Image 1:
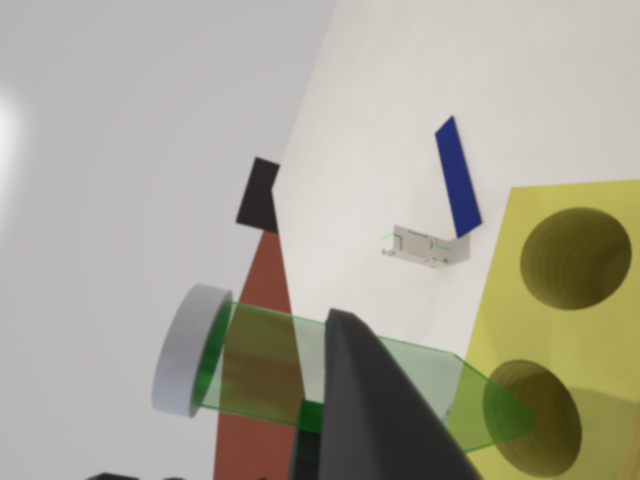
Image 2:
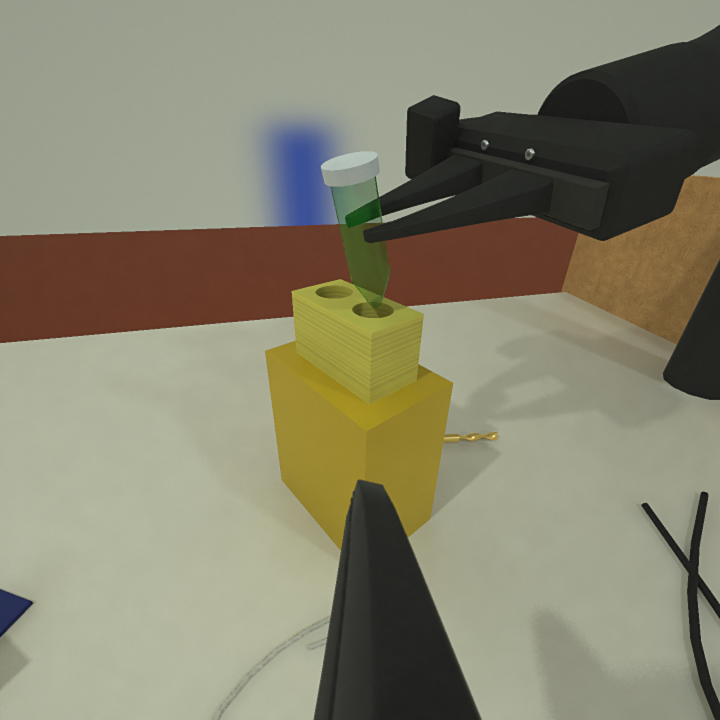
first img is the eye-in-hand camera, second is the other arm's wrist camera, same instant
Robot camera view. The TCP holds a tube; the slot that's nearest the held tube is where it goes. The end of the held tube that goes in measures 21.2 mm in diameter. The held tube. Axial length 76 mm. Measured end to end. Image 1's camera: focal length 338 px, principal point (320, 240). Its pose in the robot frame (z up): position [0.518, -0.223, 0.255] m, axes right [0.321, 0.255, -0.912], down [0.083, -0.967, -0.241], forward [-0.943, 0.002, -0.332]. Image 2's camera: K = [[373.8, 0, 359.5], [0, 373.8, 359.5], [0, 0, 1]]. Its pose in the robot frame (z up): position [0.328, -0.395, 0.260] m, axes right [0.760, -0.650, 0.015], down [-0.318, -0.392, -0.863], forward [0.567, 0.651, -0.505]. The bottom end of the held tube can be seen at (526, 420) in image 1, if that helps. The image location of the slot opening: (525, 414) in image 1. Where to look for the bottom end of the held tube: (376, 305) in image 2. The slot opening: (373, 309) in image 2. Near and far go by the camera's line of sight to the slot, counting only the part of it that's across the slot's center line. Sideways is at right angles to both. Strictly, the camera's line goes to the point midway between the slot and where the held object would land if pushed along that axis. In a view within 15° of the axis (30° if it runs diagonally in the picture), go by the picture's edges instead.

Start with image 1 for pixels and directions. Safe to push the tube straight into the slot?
No. Swing the tube's tail end 6° down in the image and 14° toward the camera, pivoting on its tip. Shift the tube 1.2 mm up in the image and 1.6 mm away from the camera. Then slide it straight in.
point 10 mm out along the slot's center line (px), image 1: (492, 411)
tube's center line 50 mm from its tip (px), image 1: (306, 371)
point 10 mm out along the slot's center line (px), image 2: (373, 292)
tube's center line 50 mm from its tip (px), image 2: (360, 219)
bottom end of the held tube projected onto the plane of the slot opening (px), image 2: (375, 309)
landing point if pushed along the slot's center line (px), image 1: (532, 421)
